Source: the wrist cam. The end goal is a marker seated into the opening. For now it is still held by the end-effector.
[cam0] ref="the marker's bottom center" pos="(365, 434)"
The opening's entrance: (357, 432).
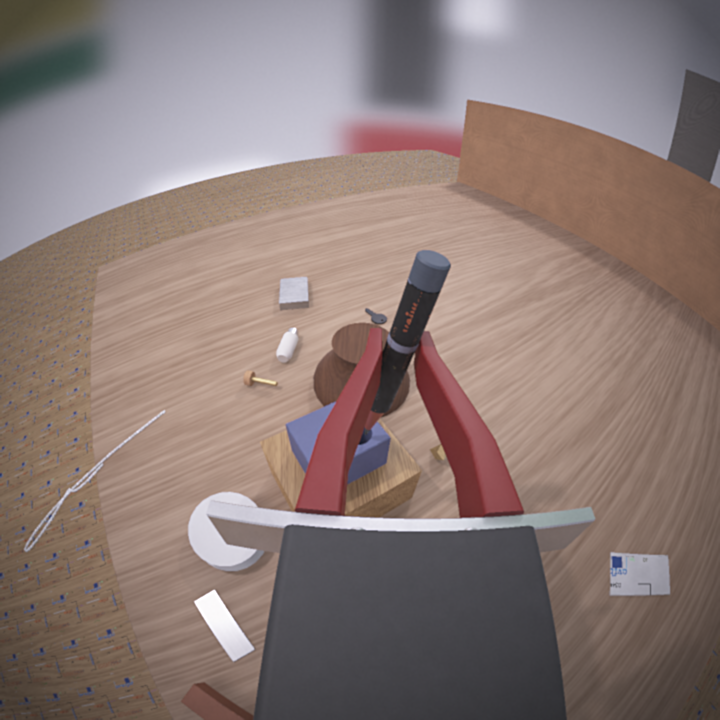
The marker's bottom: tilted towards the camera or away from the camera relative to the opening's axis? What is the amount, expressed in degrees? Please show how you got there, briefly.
Bottom at (365, 434)
50 mm back along its center line: (383, 389)
If it were straight, that would be at (368, 387)
The difference has a component of 0.7 px towards the camera
At about 1.24 px/mm, that's 0.7 / 1.24 = 0.6 mm
Its rear end leans asin(0.6 / 50) = 1° that way, so its bottom points away from the camera
So: away, 1°
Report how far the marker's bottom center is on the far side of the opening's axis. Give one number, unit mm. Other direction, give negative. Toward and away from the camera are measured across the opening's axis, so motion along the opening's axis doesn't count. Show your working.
Bottom at (365, 434), opening at (357, 432)
Gap along the axis ≈ 4.1 mm
Pushed straight in, it lands at (365, 437)
Its miss has a component of 4.0 px towards the camera
Scale that way ≈ 1.14 px/mm
Offset = 4.0 / 1.14 = 3.5 mm
So: -3.5
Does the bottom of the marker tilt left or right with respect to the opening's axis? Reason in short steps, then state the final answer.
Bottom at (365, 434)
50 mm back along its center line: (383, 389)
If it were straight, that would be at (368, 387)
The difference has a component of 15.3 px right
At about 1.67 px/mm, that's 15.3 / 1.67 = 9.2 mm
Its rear end leans asin(9.2 / 50) = 11° that way, so its bottom points left
So: left
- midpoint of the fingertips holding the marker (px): (398, 346)
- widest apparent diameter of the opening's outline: 29 px
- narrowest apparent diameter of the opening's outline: 24 px
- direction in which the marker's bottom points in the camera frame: [-0.21, 0.69, 0.69]
